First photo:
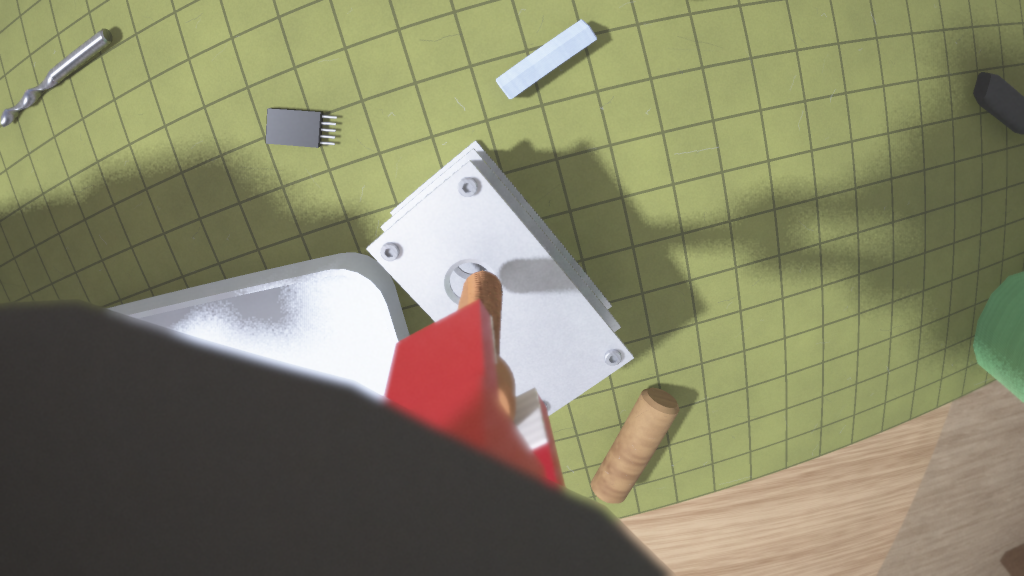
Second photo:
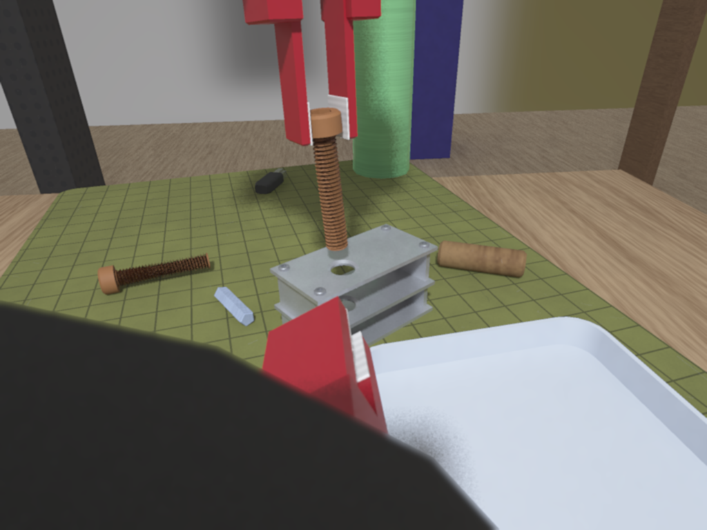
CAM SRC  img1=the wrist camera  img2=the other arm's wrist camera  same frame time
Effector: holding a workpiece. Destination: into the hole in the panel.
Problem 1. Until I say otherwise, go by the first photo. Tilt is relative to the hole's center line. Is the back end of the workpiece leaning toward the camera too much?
Yes
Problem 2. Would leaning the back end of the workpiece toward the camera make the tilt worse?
Yes
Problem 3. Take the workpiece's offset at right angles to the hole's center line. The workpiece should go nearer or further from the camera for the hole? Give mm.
Further, 3 mm.
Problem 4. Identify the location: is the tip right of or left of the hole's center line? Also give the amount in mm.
Right, 4 mm
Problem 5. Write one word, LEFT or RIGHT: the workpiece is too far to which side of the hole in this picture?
RIGHT
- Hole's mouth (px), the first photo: (470, 283)
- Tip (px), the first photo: (483, 289)
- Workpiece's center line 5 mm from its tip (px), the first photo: (482, 294)
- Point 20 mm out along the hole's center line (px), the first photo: (467, 310)
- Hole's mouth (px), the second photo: (342, 267)
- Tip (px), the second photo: (337, 246)
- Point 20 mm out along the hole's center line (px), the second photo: (341, 233)
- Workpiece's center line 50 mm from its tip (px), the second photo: (325, 154)
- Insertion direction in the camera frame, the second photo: [0.01, 0.87, 0.49]
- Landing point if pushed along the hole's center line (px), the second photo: (337, 263)
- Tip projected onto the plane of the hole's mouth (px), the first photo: (483, 275)
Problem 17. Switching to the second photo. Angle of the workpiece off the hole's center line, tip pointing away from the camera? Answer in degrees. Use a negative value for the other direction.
1.3
